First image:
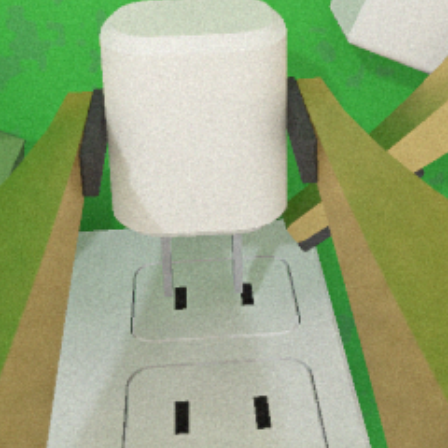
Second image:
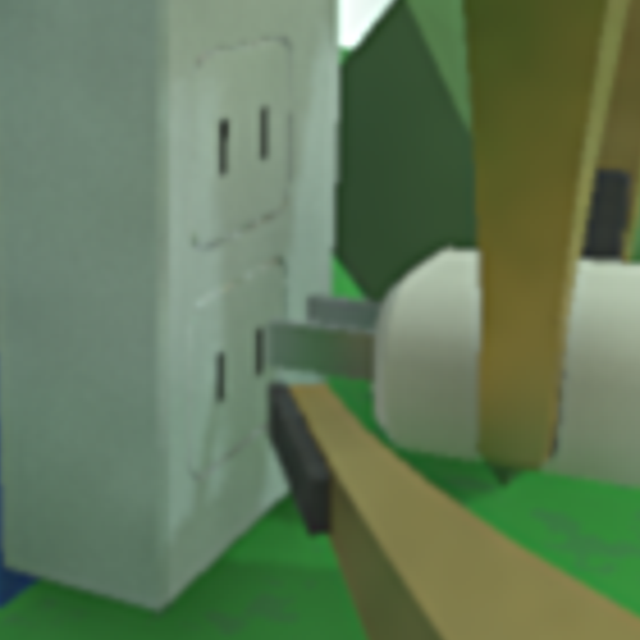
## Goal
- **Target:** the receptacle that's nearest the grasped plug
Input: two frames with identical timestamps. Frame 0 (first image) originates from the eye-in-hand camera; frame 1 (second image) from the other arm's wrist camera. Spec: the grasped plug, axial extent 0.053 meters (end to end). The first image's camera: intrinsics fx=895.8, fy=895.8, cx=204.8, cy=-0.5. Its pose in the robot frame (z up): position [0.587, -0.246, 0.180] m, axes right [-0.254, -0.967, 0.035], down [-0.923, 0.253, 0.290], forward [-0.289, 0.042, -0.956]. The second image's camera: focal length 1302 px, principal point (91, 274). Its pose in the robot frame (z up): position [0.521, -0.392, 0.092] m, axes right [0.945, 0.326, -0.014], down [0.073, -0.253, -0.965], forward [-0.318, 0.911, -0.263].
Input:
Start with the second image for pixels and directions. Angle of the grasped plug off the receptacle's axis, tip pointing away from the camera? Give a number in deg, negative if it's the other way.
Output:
+1
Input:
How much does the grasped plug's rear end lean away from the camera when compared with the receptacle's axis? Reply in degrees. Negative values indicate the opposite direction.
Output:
-1
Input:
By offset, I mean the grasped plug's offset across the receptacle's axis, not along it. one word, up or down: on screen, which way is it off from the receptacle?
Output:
up
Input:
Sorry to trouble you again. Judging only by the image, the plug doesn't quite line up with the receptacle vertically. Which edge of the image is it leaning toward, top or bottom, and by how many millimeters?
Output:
Top, 5.7 mm
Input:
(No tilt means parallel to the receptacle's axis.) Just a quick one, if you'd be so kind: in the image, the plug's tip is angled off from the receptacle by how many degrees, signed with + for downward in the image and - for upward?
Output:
+2°
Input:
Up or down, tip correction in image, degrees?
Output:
Up 2°
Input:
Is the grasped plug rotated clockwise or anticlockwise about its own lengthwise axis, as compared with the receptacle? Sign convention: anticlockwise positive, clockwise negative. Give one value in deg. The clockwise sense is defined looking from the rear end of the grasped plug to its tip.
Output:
0
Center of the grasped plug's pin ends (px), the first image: (203, 285)
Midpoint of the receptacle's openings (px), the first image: (213, 295)
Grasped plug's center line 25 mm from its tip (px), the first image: (198, 164)
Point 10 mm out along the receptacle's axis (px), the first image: (211, 250)
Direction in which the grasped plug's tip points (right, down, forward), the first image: [0.03, 0.94, 0.33]
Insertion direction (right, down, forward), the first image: [0.05, 0.96, 0.29]
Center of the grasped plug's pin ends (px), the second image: (289, 329)
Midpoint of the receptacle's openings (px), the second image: (240, 364)
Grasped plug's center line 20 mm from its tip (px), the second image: (435, 347)
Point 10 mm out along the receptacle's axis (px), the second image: (309, 376)
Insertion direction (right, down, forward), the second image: [-0.86, -0.12, 0.50]
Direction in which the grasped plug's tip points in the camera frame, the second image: [-0.85, -0.09, 0.52]
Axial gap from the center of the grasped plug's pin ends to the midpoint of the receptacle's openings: 6.2 mm
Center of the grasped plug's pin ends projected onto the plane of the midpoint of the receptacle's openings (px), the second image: (247, 323)
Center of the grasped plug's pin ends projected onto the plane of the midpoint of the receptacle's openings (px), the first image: (204, 314)
